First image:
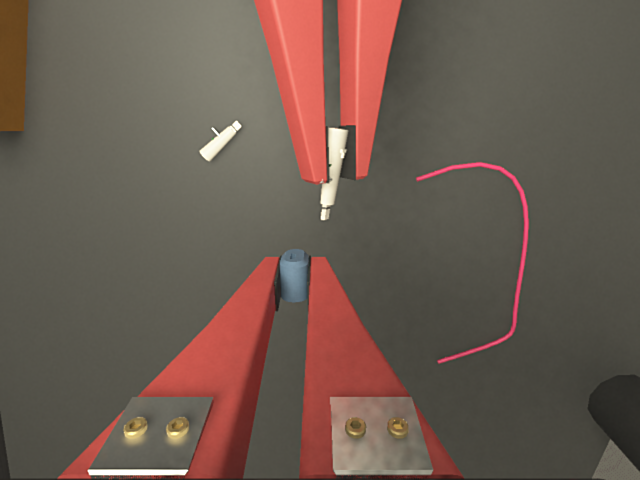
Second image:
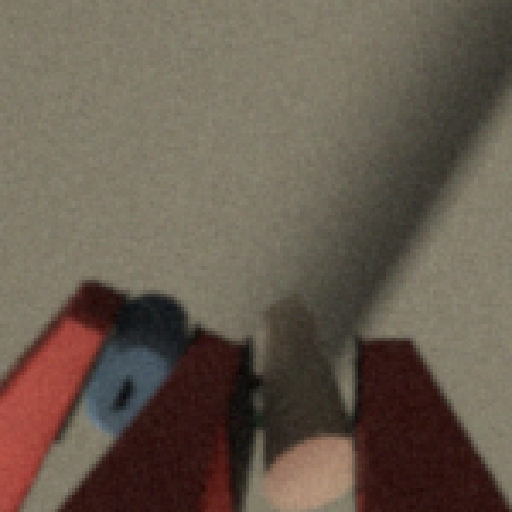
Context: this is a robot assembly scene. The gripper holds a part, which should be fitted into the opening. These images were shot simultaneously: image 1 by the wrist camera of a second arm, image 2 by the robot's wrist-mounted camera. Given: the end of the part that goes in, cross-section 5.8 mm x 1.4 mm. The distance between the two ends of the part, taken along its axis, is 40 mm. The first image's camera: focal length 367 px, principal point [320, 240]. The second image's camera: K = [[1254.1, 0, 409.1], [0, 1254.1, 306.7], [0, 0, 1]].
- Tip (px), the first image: [325, 219]
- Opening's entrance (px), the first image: [293, 256]
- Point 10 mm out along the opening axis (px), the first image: [292, 231]
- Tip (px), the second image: [284, 303]
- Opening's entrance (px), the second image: [124, 396]
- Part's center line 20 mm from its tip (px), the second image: [297, 379]
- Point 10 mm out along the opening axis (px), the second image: [113, 430]
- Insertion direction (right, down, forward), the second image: [-0.05, -0.41, 0.91]
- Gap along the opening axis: 8.0 mm
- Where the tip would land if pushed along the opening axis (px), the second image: [286, 280]
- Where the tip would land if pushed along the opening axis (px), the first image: [325, 235]
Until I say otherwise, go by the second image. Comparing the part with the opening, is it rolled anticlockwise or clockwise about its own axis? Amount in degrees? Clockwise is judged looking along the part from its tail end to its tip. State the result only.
31° clockwise
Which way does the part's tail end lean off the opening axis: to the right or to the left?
Right
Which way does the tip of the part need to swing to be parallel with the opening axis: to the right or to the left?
Right
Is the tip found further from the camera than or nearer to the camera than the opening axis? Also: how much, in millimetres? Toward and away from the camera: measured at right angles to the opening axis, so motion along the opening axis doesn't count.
23.6 mm nearer
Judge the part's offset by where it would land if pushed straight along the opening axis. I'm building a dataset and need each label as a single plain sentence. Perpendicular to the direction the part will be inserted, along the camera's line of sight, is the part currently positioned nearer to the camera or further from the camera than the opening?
It is positioned nearer to the camera.
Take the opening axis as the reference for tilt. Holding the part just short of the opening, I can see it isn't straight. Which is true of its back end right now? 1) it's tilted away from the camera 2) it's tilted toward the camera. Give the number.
1
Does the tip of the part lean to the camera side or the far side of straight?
It leans to the camera side, by 2°.
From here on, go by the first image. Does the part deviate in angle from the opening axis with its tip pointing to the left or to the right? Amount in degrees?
7° left
